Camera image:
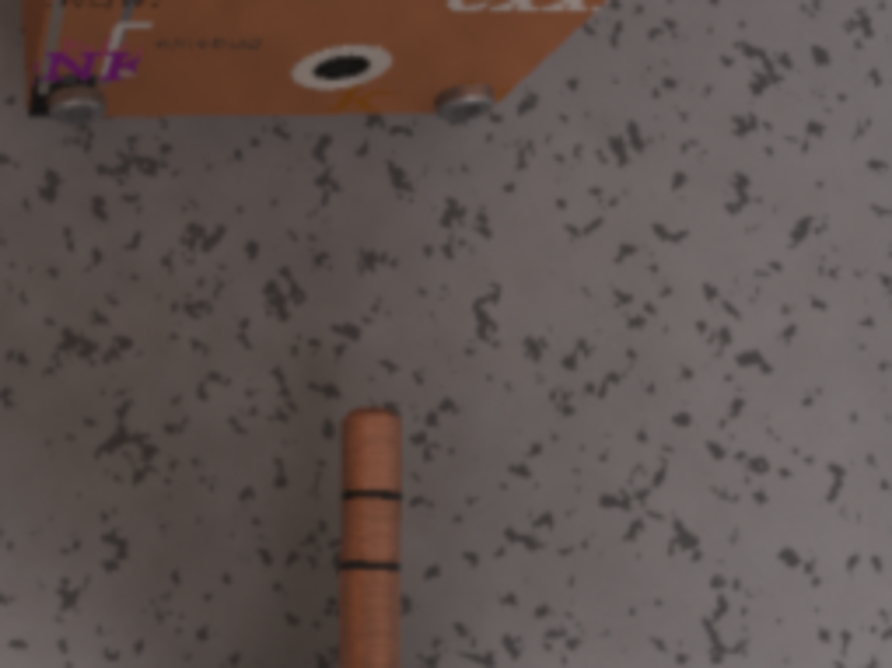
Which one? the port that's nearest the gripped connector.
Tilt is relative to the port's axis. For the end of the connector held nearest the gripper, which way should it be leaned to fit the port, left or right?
right

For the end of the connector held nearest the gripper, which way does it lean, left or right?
left

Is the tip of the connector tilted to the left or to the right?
The tip is tilted to the right.
